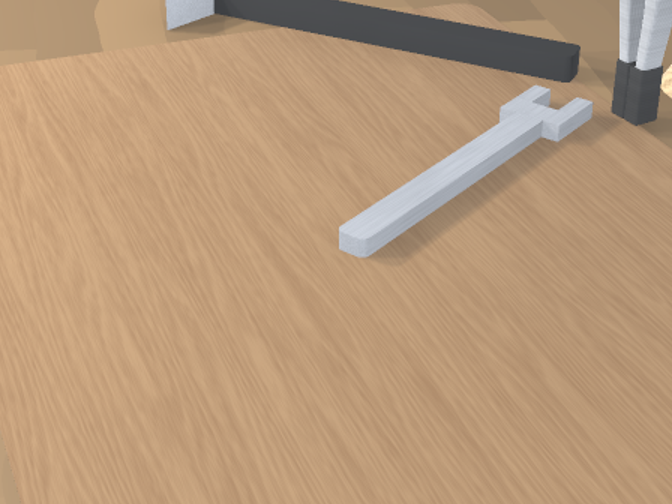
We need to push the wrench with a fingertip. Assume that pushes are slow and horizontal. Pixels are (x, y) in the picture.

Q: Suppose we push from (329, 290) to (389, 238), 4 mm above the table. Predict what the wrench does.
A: It slides along with almost no turn.
